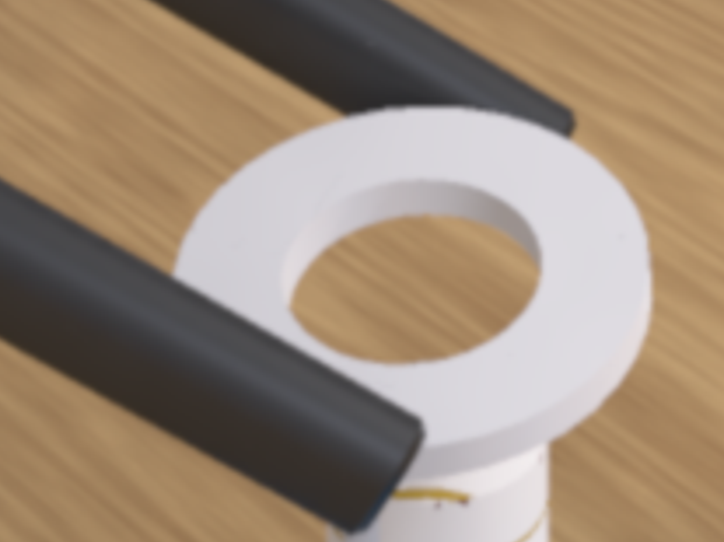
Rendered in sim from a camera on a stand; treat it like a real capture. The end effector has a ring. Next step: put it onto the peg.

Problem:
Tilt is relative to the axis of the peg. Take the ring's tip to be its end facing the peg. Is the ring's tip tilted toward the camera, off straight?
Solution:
No.

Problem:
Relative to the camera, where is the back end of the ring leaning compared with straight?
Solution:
Toward the camera

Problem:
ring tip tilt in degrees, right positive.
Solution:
4

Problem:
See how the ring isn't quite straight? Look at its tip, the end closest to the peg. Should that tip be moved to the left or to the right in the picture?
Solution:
Left

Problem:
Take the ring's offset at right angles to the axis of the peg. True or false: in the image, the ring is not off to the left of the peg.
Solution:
False
